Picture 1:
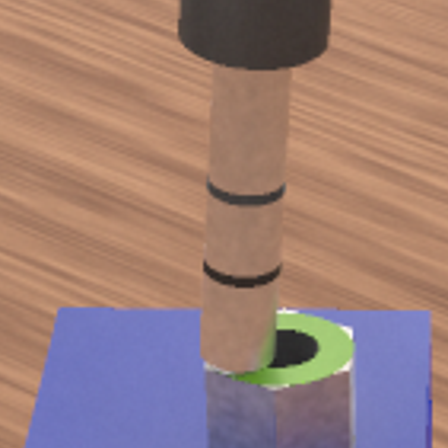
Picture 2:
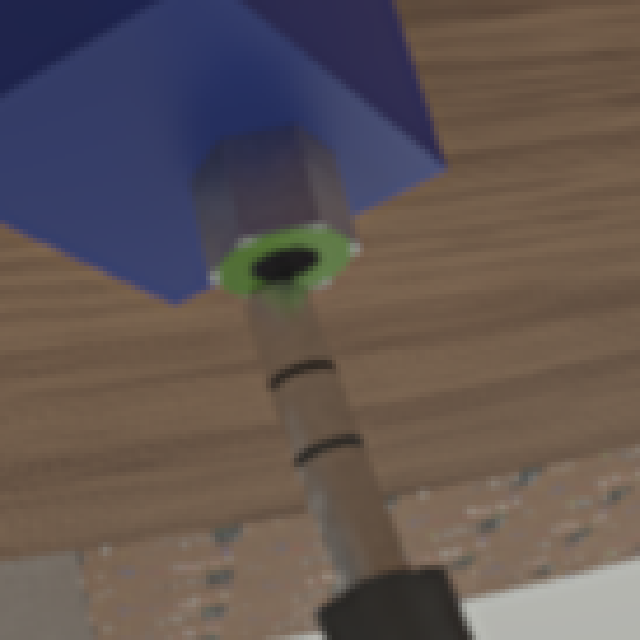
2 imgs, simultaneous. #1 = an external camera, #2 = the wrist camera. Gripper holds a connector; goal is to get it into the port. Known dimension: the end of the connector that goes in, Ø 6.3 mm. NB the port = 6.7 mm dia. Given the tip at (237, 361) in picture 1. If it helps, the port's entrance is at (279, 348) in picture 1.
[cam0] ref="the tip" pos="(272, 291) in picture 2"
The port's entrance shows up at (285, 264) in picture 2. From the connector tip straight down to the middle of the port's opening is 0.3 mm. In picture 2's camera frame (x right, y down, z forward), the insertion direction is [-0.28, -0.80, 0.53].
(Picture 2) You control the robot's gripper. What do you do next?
Tilt the connector's back end 5 degrees to the left, pivoting on its tip. Shift the connector 1.7 mm to the right and 4.1 mm nearer to the camera. Then push it straight in.
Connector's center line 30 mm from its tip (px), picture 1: (253, 36)
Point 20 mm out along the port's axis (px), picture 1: (273, 132)
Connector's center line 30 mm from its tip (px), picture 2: (381, 593)
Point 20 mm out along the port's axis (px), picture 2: (337, 470)
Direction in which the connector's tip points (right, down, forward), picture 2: [-0.37, -0.78, 0.51]
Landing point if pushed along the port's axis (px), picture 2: (271, 288)
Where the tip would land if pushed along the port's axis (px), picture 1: (237, 365)
